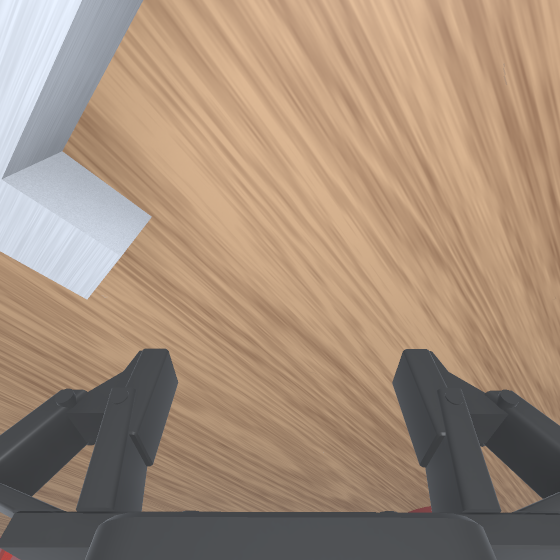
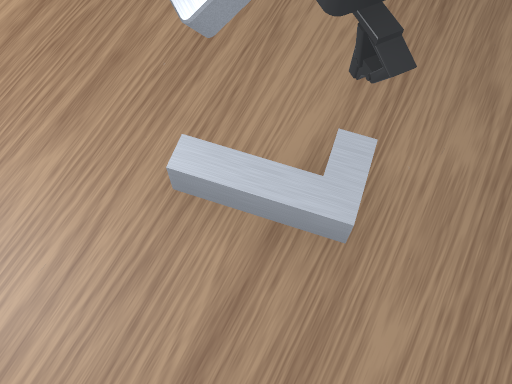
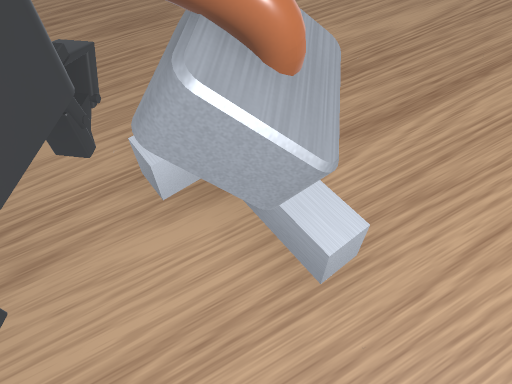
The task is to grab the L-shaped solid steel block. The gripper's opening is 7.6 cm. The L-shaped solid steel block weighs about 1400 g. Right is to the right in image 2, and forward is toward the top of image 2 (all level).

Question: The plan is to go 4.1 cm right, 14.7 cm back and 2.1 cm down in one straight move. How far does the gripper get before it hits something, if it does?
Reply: All the way
